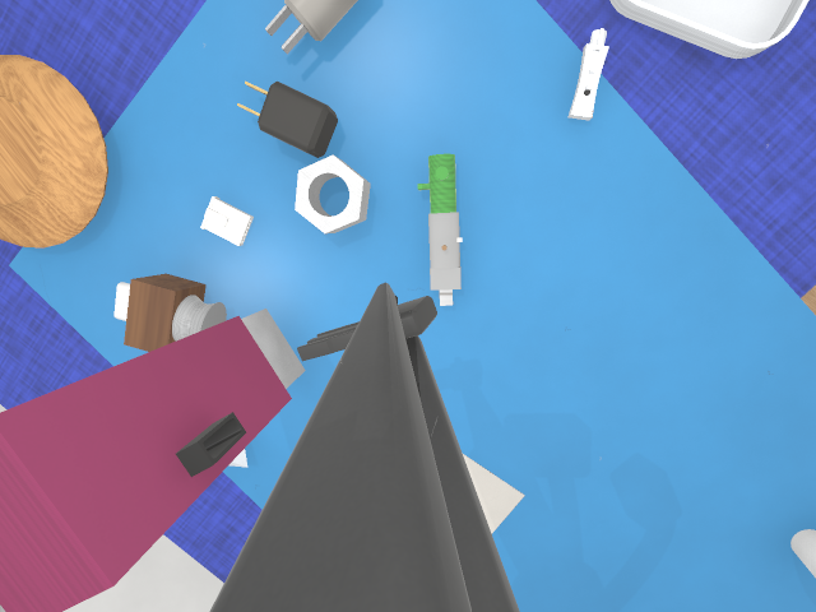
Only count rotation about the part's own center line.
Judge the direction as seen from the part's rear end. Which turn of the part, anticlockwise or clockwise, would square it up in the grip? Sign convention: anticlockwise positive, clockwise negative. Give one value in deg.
16.7
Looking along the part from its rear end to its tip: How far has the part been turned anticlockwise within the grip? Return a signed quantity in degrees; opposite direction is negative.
-16.7
